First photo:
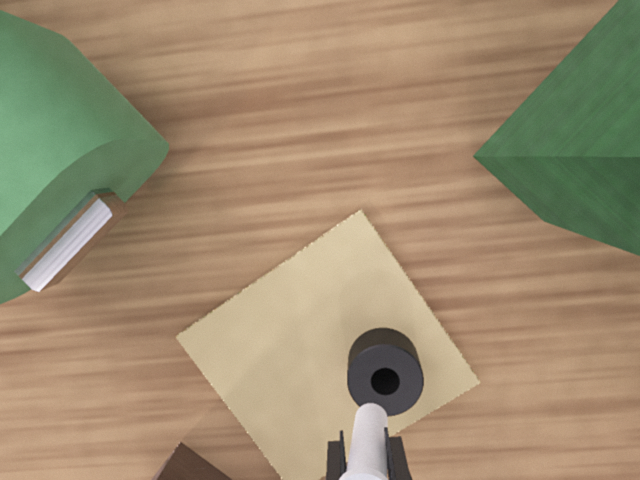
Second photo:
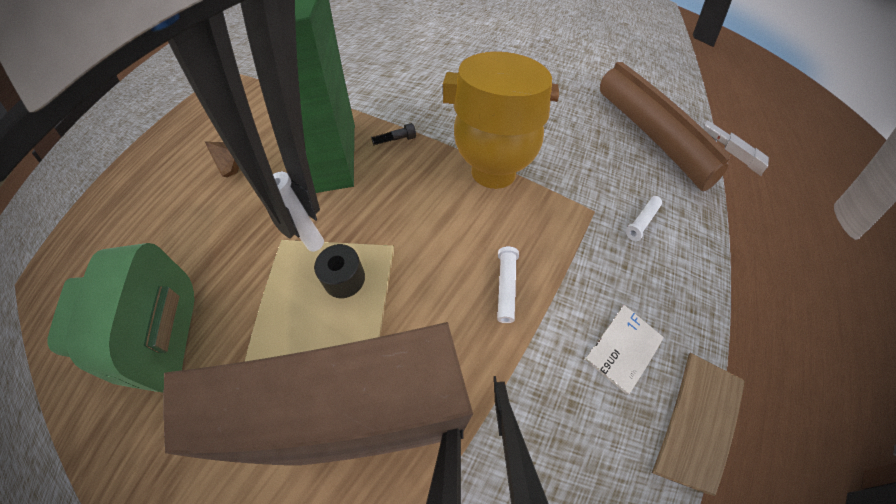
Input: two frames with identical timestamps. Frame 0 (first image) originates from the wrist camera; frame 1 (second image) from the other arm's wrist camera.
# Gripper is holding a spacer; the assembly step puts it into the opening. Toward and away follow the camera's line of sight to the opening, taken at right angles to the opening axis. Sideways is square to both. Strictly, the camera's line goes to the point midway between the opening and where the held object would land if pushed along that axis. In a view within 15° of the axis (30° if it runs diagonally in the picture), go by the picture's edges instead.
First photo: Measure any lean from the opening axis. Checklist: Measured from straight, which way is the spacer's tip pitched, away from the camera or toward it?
The tip is pitched 6° away from the camera.
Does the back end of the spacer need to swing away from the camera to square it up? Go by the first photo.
Yes
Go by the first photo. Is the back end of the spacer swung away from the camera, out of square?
No
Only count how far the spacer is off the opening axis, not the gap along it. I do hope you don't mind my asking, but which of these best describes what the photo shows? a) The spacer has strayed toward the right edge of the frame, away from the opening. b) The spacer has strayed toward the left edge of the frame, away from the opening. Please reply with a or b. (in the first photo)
b
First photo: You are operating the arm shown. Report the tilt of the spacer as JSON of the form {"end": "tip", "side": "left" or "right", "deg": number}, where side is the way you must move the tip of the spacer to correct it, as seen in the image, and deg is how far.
{"end": "tip", "side": "left", "deg": 3}
